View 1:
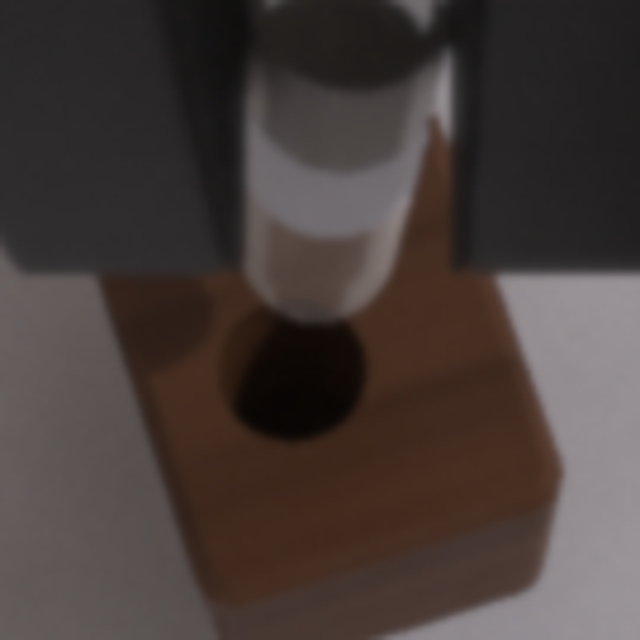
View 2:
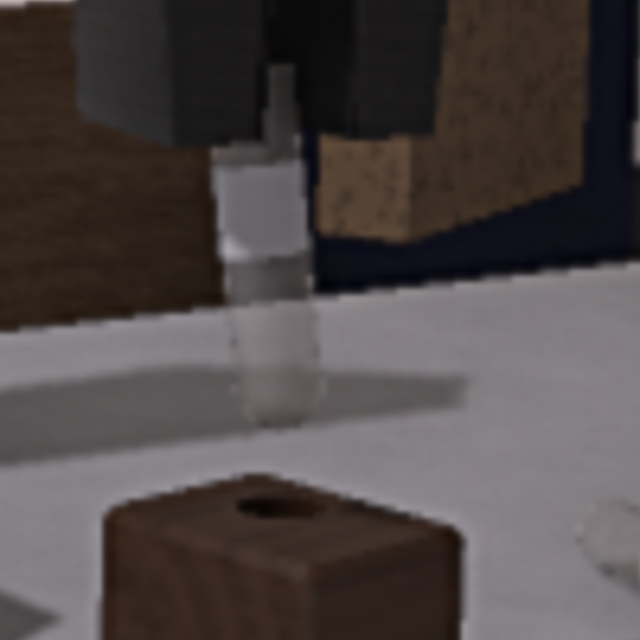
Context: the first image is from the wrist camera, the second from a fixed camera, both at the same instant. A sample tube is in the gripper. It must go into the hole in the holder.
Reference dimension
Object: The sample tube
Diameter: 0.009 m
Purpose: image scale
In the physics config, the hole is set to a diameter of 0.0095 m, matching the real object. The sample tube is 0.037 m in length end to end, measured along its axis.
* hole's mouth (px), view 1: [292, 370]
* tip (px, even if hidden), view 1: [313, 264]
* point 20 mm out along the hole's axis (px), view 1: [270, 240]
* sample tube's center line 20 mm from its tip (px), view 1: [331, 139]
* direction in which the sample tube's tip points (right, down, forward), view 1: [-0.10, 0.08, 0.99]
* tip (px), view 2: [282, 429]
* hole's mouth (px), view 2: [280, 507]
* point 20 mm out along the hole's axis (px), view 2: [287, 319]
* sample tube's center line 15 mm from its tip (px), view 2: [269, 285]
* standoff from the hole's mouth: 9.3 mm
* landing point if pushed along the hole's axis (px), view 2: [279, 516]
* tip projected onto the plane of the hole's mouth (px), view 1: [320, 323]
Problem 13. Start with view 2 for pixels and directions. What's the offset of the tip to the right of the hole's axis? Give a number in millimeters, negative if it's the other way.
-0.1
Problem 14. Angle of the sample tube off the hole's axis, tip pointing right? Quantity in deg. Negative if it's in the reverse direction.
7
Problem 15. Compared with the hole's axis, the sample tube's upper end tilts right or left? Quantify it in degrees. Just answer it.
7° left
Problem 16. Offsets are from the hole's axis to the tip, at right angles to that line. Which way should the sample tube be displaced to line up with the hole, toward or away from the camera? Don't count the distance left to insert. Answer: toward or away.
away
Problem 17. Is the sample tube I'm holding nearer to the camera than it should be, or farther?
It's nearer than it should be.
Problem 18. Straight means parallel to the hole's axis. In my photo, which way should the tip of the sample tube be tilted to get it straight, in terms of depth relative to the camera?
Away from the camera
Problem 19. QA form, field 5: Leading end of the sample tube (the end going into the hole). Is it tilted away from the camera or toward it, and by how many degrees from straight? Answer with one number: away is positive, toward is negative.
-2°
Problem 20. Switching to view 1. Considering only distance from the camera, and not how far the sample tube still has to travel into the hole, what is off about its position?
It is too far from the camera
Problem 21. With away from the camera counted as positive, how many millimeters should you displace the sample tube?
-2.8 mm
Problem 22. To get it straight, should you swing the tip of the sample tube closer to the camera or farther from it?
closer
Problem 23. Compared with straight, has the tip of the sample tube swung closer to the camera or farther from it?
farther
